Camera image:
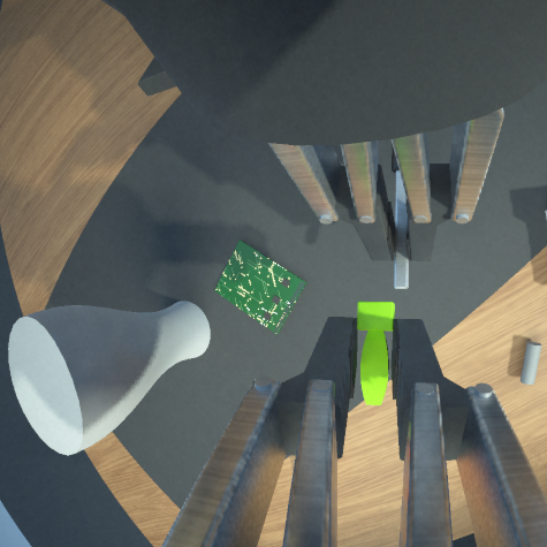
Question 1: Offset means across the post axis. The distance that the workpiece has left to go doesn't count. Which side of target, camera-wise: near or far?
Near.

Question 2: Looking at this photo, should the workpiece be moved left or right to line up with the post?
It should be moved right.
